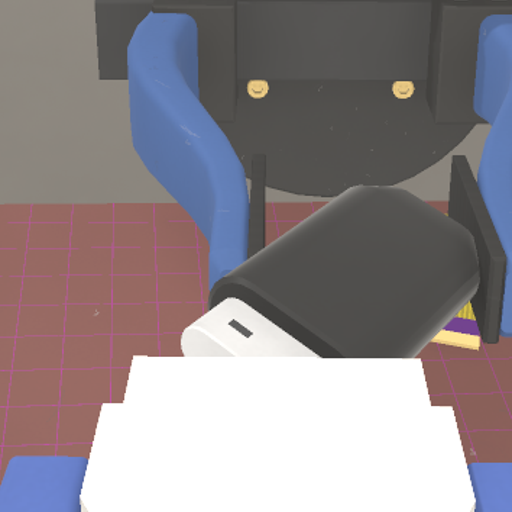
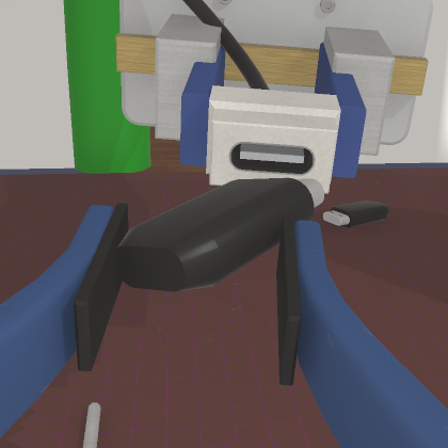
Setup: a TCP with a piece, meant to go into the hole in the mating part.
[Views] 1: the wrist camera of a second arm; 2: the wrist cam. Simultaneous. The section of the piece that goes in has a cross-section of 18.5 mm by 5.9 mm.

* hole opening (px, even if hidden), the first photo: [276, 421]
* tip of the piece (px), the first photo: [242, 383]
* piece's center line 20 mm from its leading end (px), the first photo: [335, 304]
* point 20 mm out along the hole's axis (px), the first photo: [276, 317]
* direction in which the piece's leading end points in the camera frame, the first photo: [-0.57, 0.34, -0.74]
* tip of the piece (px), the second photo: [288, 192]
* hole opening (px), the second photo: [272, 158]
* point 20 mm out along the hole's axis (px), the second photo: [272, 195]
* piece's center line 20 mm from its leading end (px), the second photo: [233, 221]
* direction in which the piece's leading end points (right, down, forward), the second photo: [0.57, -0.36, 0.74]
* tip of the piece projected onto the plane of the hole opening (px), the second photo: [286, 172]
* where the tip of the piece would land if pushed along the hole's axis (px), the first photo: [239, 445]
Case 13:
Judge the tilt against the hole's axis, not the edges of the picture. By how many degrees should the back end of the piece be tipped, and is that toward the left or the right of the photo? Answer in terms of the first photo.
34°, toward the left.
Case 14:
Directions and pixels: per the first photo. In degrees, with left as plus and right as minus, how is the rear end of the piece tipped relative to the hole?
-34°
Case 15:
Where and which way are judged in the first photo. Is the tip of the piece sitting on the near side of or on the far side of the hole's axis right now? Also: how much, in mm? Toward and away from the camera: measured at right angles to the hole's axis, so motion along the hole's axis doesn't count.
far side, 3.2 mm
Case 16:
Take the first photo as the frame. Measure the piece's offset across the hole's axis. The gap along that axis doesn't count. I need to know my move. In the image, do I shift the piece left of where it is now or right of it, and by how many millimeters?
Right of it, 3.6 mm
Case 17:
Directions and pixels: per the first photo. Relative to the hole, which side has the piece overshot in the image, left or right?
Left
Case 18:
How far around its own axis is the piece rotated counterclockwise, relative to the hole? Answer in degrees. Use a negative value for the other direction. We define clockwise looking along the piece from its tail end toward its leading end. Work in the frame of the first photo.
19
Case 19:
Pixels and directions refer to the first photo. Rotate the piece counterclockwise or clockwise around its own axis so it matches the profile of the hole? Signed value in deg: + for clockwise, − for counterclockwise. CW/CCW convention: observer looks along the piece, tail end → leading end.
19
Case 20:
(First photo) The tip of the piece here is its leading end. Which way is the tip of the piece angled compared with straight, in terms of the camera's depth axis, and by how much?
Away from the camera, 2°
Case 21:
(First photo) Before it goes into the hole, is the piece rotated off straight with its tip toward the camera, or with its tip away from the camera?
It's rotated with its tip away from the camera.
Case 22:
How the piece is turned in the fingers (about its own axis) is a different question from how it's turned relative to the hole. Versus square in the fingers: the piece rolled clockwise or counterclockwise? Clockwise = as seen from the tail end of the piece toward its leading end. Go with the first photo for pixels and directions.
counterclockwise
